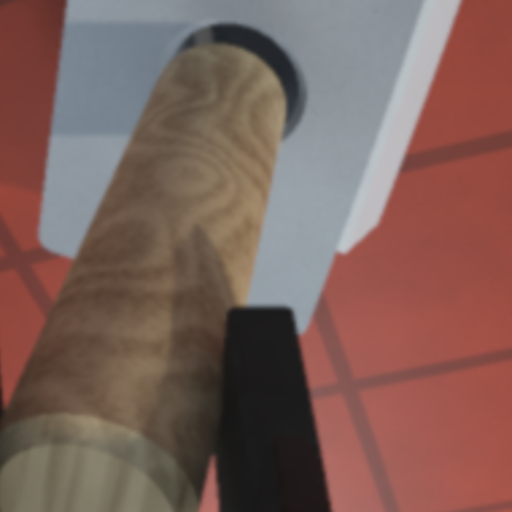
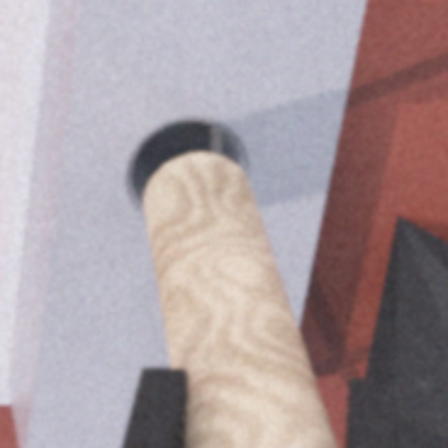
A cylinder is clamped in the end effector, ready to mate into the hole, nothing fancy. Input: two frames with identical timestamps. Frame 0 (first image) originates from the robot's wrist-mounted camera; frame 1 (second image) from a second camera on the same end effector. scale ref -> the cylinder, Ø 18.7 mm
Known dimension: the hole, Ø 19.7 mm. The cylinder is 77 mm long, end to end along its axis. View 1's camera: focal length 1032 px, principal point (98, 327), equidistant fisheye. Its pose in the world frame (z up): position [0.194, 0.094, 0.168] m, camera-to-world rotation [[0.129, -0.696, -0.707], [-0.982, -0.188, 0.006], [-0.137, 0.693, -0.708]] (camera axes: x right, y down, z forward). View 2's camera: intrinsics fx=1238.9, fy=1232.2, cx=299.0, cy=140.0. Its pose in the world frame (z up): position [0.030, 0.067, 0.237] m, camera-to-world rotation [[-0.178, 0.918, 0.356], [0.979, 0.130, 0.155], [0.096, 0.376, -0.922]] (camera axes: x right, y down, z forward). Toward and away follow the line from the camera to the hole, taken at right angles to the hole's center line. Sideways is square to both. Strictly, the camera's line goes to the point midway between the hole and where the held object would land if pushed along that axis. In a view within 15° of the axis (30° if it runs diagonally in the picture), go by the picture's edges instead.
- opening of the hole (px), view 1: (231, 87)
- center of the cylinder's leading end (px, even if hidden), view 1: (221, 100)
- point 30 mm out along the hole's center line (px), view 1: (172, 198)
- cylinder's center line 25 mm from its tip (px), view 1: (191, 188)
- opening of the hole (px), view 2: (188, 174)
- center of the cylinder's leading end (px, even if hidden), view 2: (197, 196)
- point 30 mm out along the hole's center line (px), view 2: (232, 255)
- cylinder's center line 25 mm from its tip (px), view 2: (217, 275)
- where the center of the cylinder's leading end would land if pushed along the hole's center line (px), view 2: (188, 180)
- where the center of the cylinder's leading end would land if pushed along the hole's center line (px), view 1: (231, 80)
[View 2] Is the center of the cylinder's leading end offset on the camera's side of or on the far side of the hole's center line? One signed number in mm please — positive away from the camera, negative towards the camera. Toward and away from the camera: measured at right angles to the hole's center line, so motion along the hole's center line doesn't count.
1.1
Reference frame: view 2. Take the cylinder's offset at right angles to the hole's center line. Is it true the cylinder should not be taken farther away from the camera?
Yes
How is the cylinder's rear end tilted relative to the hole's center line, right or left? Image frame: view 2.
left
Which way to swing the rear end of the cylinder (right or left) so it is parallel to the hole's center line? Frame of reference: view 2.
right
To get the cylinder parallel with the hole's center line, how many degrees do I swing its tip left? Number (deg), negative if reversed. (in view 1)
-5
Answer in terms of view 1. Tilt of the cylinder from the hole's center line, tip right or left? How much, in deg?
5° left
